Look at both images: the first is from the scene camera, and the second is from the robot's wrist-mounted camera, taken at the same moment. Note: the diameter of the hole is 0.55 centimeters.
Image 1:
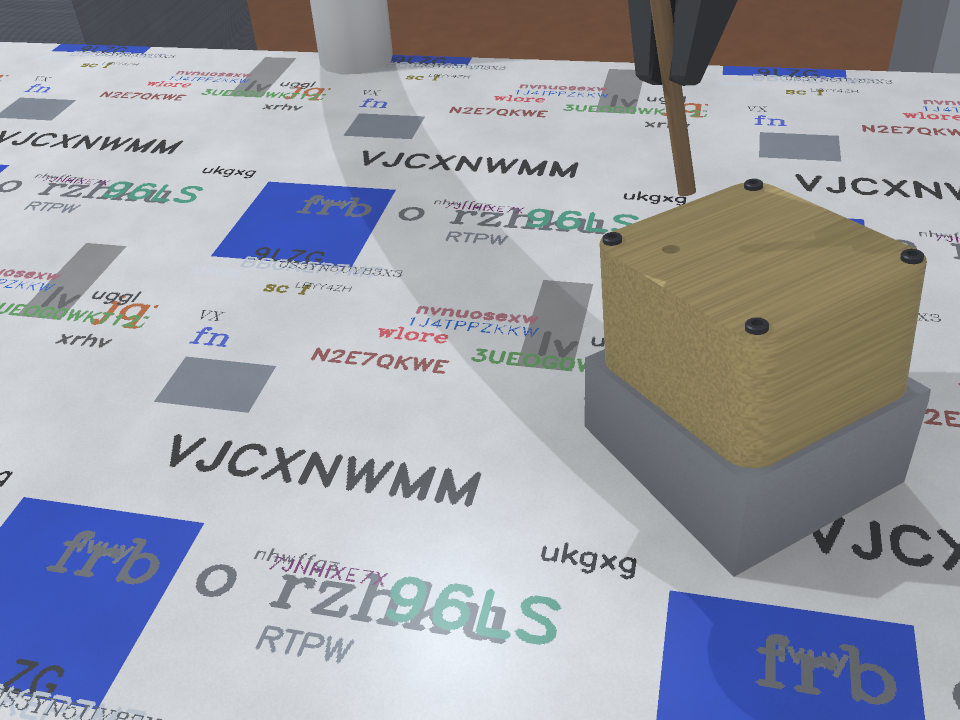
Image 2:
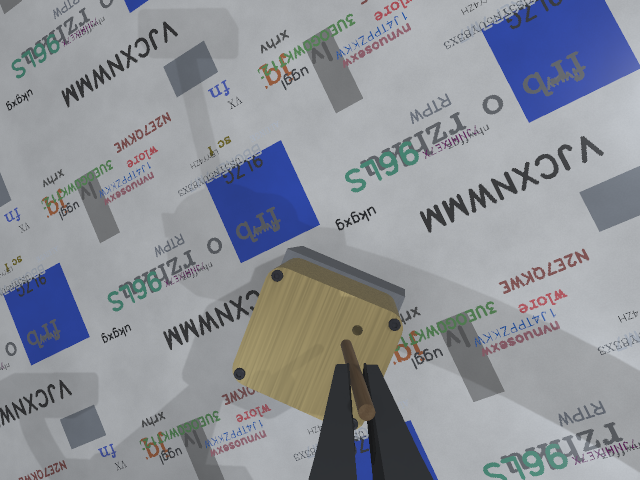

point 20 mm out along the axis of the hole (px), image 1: [670, 189]
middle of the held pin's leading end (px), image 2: [346, 344]
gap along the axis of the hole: 20 mm
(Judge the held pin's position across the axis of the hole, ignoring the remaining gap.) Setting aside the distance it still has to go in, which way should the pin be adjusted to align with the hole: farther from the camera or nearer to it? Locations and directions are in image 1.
Farther
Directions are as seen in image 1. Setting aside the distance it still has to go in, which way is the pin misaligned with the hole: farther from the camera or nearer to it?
Nearer
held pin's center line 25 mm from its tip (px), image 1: [675, 110]
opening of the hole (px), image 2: [357, 330]
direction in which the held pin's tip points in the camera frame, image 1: [0.23, 0.85, 0.47]
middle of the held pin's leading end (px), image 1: [687, 192]
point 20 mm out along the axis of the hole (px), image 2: [356, 343]
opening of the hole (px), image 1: [671, 249]
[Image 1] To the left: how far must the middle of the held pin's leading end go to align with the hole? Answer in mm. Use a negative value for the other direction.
5
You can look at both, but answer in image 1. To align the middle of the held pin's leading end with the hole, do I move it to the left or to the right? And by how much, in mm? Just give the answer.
left, 5 mm
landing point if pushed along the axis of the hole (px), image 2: [348, 331]
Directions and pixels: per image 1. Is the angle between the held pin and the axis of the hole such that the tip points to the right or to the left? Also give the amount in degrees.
right, 8 deg
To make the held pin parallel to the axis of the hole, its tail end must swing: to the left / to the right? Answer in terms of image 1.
right
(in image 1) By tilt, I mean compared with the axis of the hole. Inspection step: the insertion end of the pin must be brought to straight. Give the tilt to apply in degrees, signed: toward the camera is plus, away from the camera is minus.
-4°
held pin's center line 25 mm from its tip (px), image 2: [352, 365]
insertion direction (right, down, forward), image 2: [0.12, -0.06, 0.99]
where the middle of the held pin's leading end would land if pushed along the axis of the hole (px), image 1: [686, 251]
